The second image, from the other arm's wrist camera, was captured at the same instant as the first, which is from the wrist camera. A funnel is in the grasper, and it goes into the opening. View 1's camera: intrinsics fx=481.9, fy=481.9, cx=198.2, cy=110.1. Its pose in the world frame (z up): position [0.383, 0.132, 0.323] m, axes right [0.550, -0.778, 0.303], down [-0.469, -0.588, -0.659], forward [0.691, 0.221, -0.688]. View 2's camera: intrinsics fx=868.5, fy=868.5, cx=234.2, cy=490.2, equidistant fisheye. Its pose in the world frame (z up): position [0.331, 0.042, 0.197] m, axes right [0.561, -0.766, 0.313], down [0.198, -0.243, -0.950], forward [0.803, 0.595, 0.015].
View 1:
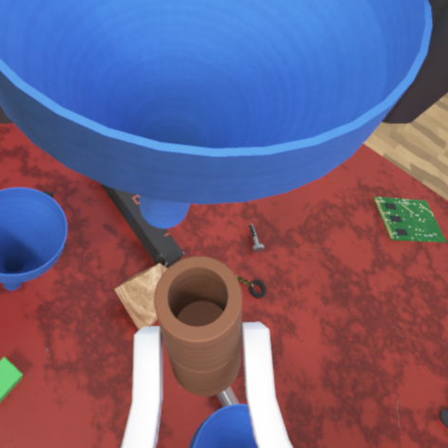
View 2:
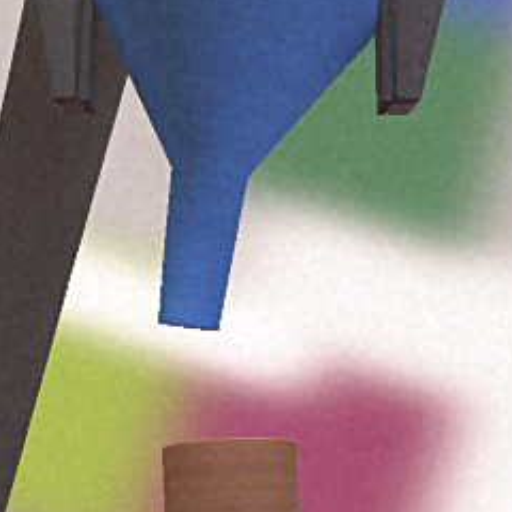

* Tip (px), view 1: [163, 205]
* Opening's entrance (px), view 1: [197, 295]
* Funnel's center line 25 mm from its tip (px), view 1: [172, 154]
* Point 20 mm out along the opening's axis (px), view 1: [192, 256]
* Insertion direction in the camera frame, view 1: [0.06, 0.71, 0.70]
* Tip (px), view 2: [188, 327]
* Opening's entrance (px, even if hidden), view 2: [229, 445]
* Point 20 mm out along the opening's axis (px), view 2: [224, 329]
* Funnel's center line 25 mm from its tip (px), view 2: [206, 196]
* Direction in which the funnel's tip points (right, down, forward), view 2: [-0.13, 0.98, 0.13]
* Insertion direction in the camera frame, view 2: [0.04, 1.00, -0.05]
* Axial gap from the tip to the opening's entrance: 23.7 mm
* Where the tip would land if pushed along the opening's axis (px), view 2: [193, 453]
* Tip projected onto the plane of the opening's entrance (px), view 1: [172, 254]

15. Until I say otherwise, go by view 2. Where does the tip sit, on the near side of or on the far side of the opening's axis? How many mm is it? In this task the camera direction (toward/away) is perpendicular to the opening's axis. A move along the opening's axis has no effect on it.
12.0 mm to the far side

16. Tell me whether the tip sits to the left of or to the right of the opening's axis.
Left

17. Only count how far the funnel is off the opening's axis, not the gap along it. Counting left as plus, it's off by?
6.4 mm

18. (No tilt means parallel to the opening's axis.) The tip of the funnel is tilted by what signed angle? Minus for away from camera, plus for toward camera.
-10.9°

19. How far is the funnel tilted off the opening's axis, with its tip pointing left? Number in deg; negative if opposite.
9.9
